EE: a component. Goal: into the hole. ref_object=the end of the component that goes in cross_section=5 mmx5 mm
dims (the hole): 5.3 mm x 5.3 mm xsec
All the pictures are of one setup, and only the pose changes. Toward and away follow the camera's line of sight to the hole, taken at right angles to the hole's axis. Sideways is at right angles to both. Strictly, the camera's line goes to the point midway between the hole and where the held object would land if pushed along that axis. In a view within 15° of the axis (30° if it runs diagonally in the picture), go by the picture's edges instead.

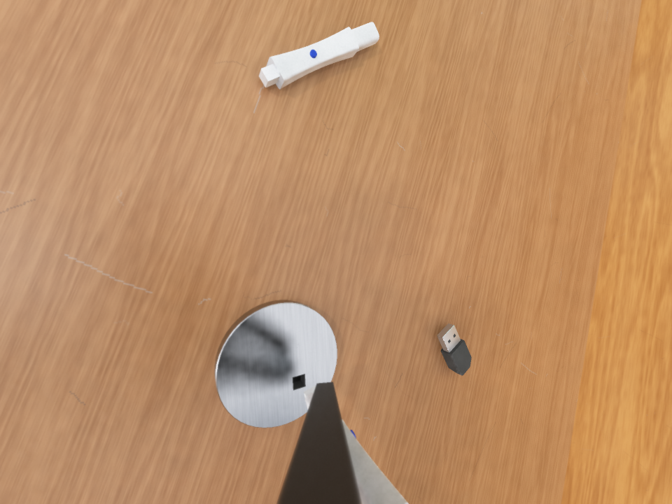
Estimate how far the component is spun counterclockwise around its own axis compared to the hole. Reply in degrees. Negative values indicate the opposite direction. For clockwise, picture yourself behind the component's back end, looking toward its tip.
12
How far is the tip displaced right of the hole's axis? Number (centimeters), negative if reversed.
0.07
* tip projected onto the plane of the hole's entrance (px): (299, 379)
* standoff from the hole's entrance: 1.30 cm

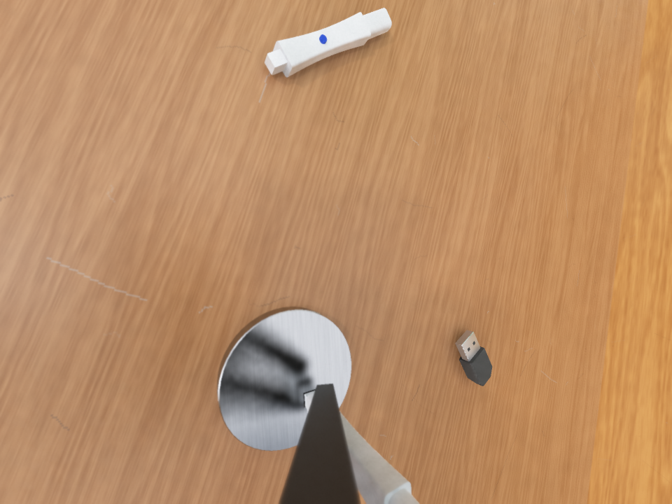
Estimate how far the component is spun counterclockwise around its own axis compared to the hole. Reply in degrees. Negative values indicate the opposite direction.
0
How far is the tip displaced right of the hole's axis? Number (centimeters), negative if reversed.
0.00
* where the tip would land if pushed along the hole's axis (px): (310, 397)
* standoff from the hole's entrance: 0.01 cm

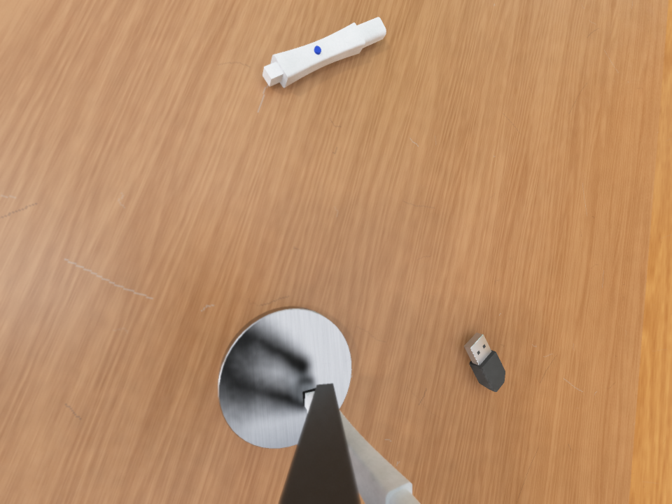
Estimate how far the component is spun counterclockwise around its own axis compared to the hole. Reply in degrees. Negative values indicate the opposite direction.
-6
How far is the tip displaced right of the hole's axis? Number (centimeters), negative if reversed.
0.00
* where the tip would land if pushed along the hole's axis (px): (310, 397)
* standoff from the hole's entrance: 0.09 cm

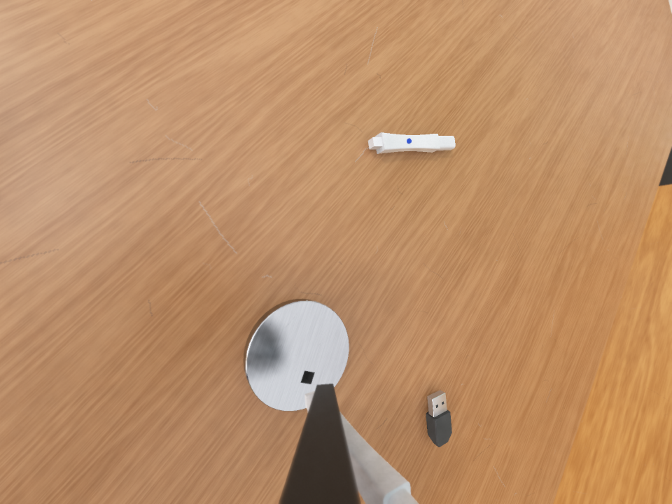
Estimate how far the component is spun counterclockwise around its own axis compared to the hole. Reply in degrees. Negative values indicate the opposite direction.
25
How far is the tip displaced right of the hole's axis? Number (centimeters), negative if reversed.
-0.43
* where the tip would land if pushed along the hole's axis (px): (292, 374)
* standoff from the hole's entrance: 2.33 cm

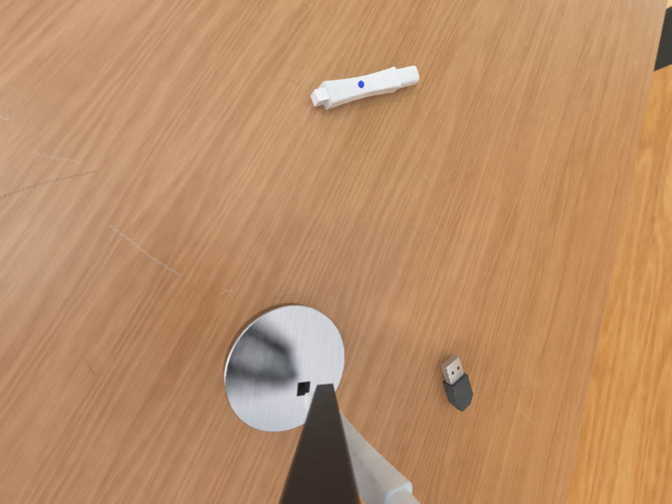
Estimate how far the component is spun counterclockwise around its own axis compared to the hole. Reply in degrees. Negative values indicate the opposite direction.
4
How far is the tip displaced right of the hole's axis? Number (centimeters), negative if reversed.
-0.01
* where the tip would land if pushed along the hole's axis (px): (301, 385)
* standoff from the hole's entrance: 1.09 cm

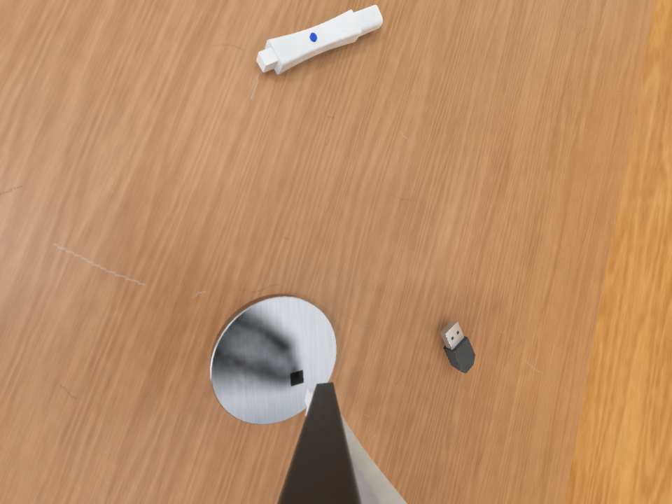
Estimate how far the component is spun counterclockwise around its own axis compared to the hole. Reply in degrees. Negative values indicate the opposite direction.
-15
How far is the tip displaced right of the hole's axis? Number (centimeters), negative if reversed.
0.09
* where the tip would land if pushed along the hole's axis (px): (302, 381)
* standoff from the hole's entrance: 1.04 cm

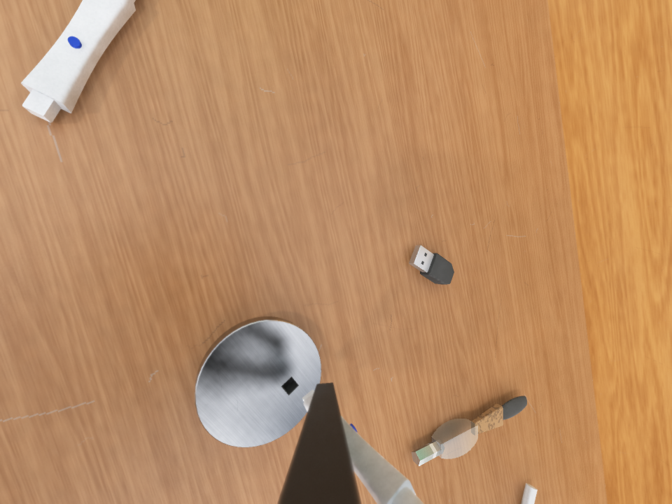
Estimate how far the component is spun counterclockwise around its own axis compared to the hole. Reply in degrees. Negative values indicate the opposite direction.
-10
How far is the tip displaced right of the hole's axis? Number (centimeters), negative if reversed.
0.32
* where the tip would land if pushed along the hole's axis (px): (296, 381)
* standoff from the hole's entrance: 1.56 cm
